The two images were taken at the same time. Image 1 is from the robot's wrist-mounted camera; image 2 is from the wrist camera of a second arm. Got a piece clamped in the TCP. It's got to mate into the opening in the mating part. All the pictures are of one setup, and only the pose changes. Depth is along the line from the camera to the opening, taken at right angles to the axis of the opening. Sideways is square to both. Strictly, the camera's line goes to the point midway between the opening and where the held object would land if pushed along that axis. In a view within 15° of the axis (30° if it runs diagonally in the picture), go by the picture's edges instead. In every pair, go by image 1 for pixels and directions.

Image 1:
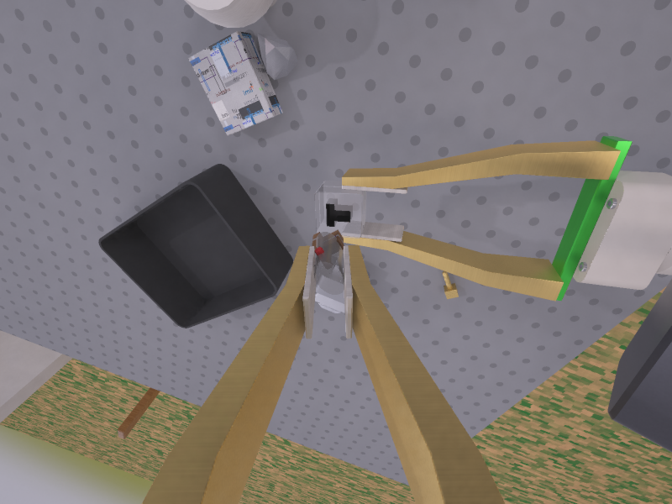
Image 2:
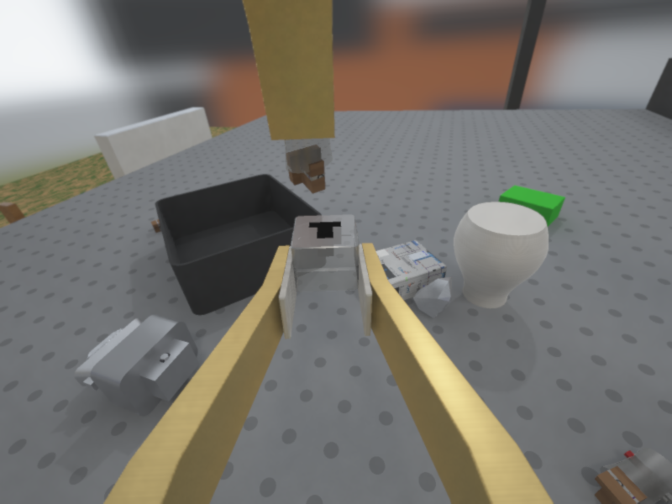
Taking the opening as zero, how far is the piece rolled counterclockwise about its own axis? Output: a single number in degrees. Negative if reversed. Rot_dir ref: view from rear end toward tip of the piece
28

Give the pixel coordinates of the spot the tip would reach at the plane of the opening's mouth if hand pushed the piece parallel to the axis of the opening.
(337, 223)

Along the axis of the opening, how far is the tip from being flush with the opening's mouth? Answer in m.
0.020 m

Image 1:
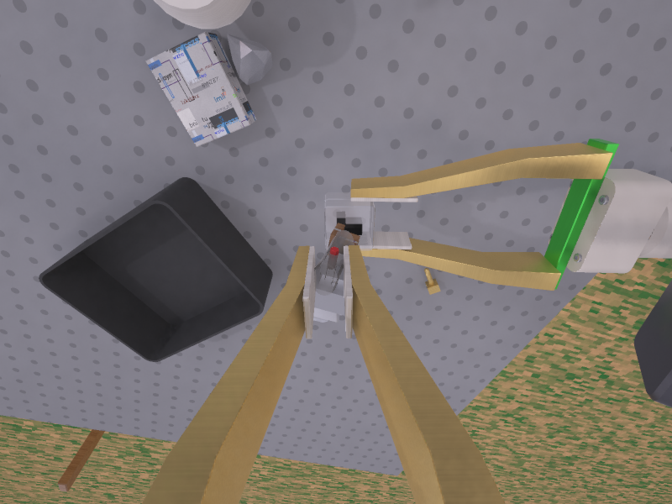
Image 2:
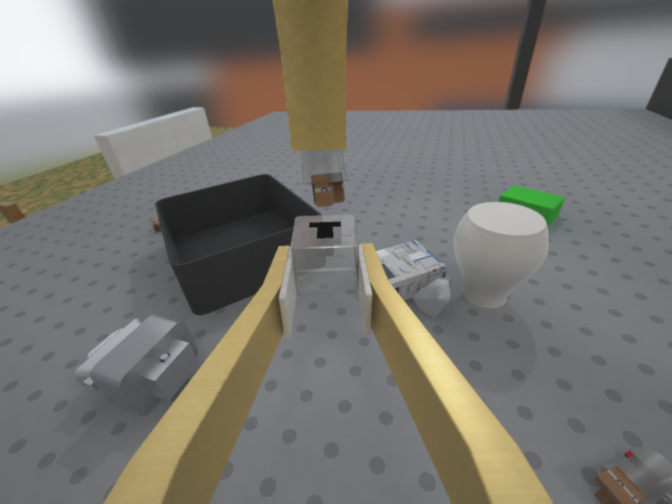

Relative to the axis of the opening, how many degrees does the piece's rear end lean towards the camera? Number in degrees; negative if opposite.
-3

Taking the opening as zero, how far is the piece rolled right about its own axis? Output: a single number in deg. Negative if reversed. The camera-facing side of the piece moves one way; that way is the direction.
12

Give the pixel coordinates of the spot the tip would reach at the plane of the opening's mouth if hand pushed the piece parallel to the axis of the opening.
(346, 227)

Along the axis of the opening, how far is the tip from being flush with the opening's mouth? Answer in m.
0.011 m

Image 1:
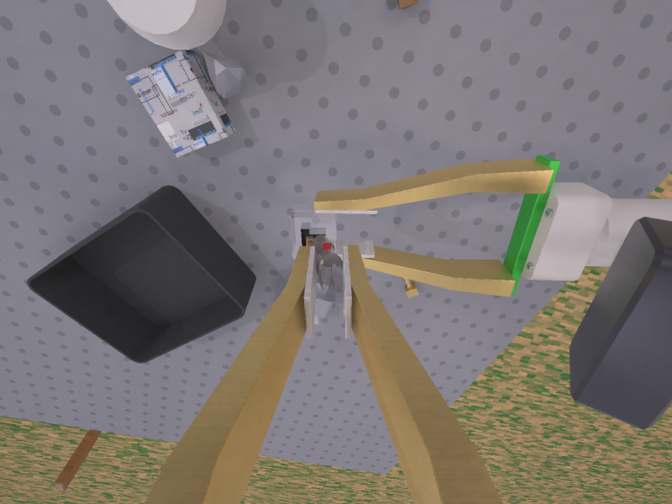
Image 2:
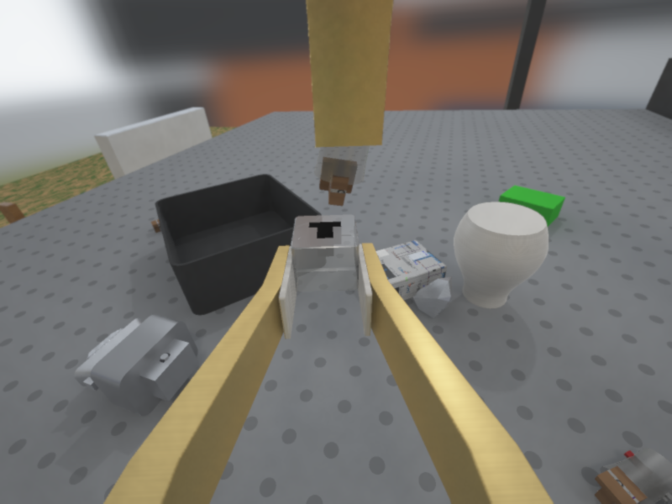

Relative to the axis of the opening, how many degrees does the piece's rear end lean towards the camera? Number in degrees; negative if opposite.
12

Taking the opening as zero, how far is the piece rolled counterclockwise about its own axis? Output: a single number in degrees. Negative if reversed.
0

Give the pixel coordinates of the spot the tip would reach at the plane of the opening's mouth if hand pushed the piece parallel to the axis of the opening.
(319, 232)

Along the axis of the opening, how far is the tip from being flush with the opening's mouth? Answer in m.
0.017 m

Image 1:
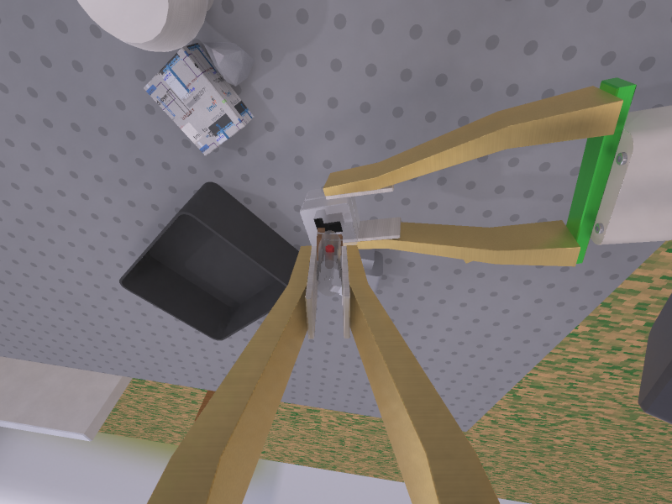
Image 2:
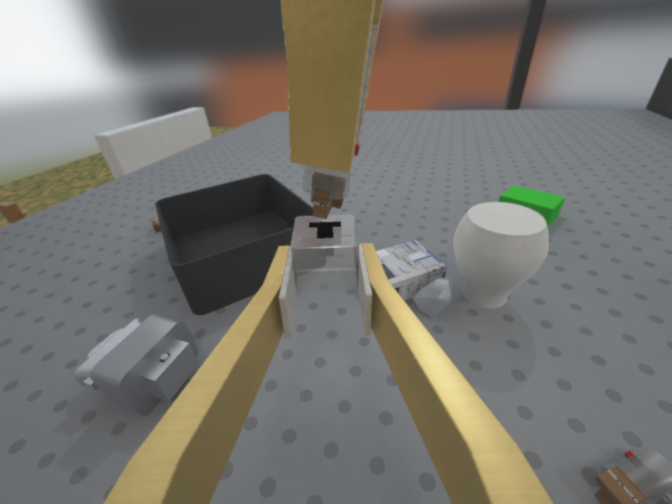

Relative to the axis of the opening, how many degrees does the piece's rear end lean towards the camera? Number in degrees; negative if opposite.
10

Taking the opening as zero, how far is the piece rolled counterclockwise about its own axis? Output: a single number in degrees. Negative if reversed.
-15

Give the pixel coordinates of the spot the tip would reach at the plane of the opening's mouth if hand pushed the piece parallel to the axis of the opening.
(332, 227)

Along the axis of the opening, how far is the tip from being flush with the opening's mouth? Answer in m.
0.010 m

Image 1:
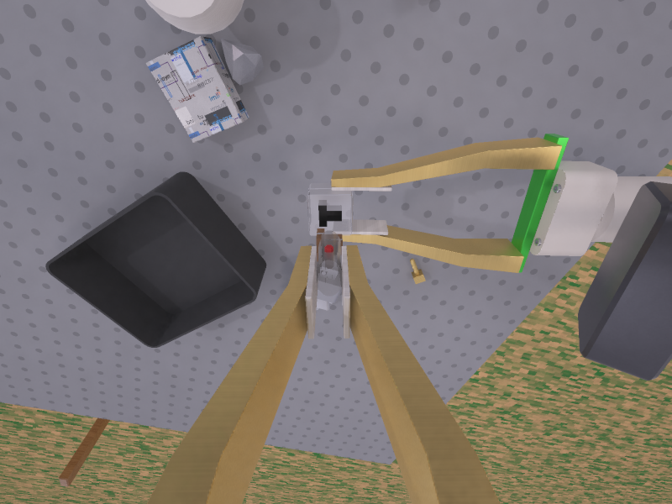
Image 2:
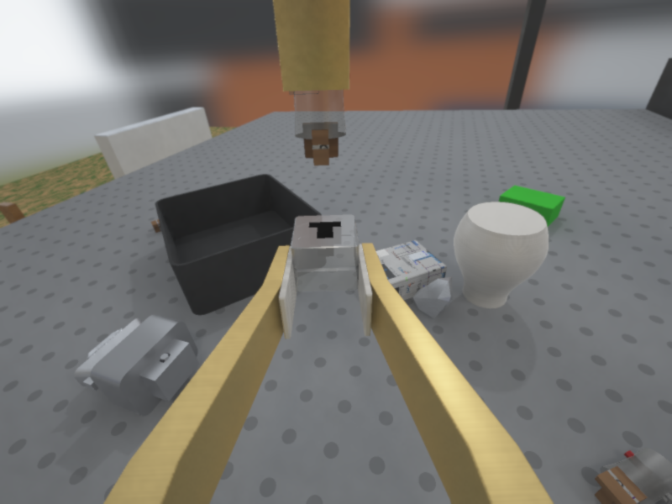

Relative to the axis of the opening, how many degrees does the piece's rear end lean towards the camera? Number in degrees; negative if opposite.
0

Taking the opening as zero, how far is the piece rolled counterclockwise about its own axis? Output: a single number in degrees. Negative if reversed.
0

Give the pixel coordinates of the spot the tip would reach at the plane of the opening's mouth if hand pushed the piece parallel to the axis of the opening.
(330, 216)

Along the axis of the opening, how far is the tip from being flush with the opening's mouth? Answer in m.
0.030 m
